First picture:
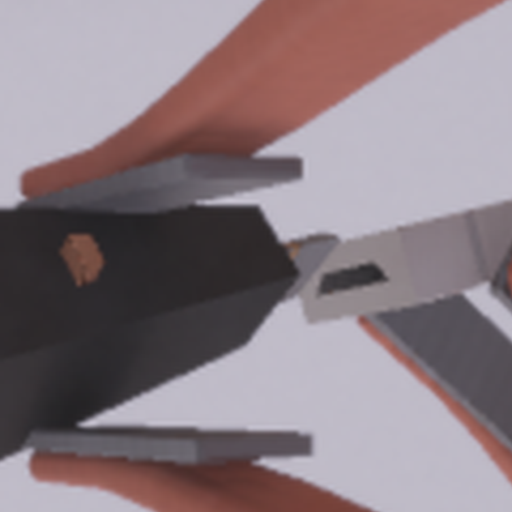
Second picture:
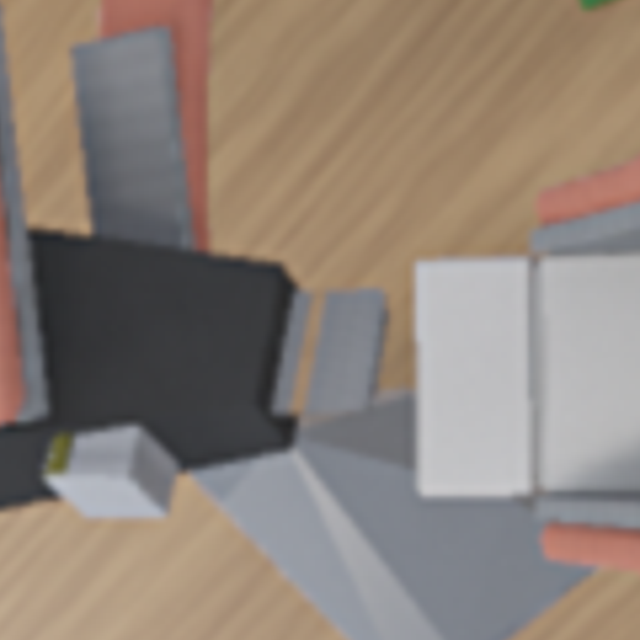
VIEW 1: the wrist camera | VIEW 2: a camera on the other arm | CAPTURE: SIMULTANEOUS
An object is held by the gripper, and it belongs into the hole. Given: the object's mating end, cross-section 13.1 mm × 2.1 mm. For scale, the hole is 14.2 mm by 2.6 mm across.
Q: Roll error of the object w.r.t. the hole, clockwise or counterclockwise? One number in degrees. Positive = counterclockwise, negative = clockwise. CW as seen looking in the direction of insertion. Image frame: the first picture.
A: 26.8

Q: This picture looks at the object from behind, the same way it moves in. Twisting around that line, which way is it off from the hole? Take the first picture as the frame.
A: Counterclockwise.
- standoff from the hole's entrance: 7 mm
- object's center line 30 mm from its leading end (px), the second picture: (93, 363)
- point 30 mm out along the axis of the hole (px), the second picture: (139, 386)
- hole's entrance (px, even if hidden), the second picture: (435, 378)
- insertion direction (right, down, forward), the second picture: [0.95, -0.02, -0.31]

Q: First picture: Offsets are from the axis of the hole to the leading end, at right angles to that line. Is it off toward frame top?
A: Yes
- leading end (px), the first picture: (314, 261)
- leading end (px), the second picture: (378, 354)
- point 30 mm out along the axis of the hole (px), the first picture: (144, 332)
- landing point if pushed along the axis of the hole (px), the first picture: (357, 250)
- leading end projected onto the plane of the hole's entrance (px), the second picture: (445, 352)
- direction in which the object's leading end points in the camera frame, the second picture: [0.95, -0.02, -0.31]
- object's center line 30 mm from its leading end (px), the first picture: (98, 315)

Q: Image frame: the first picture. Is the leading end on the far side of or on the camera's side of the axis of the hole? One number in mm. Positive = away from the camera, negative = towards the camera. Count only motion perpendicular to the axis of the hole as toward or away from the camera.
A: -3

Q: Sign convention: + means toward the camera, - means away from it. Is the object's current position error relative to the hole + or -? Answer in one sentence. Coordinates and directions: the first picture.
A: The error is +.
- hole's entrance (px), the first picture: (349, 278)

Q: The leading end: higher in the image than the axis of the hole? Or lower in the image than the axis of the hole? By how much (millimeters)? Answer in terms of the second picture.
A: higher, 2 mm
